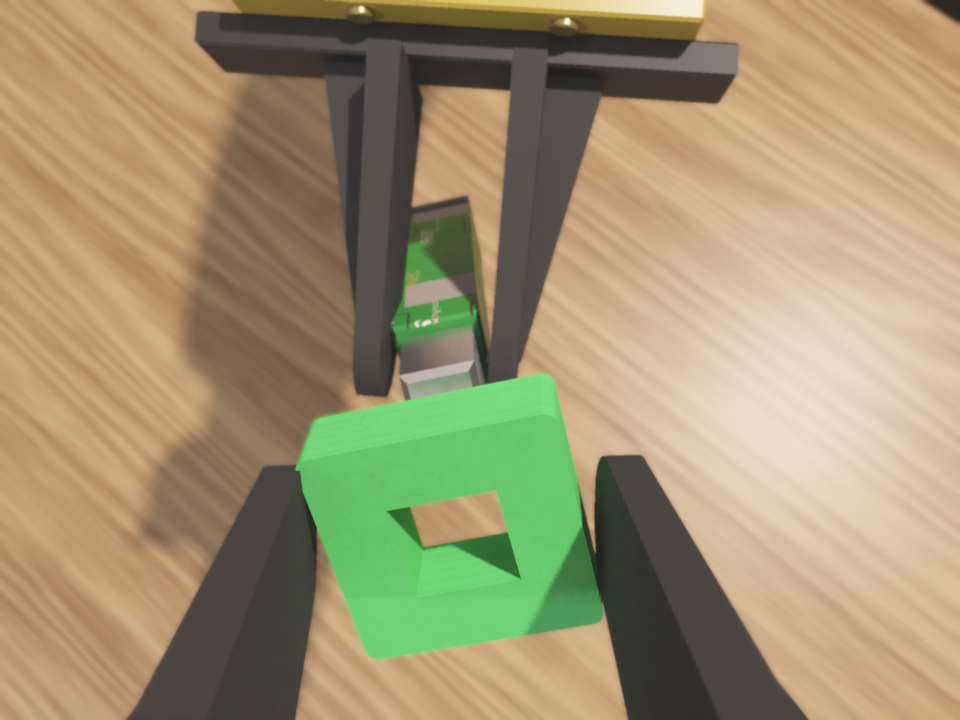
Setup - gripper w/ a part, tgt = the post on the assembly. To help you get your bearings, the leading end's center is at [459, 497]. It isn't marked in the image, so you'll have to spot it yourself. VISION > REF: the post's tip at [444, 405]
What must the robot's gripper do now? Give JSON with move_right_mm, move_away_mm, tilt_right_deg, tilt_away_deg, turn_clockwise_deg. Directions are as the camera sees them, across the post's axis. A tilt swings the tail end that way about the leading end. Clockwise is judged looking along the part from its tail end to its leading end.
{"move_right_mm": -1.9, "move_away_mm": 2.0, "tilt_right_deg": 4, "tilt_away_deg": -3, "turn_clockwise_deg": 2}
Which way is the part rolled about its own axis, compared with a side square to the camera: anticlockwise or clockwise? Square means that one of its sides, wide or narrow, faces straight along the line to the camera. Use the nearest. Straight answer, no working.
Anticlockwise
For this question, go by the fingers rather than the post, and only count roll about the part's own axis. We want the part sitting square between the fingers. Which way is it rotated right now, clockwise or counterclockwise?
Right now it's rotated counterclockwise, by 13°.
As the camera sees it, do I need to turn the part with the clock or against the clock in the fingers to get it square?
with
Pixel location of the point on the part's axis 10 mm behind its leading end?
[455, 545]
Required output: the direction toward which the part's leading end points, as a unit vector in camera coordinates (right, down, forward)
[0.03, -0.45, 0.89]
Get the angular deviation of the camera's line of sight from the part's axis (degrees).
35
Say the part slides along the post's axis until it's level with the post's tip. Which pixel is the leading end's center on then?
[456, 393]
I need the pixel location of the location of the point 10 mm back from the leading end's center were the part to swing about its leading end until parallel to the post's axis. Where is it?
[460, 542]
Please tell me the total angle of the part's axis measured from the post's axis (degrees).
5
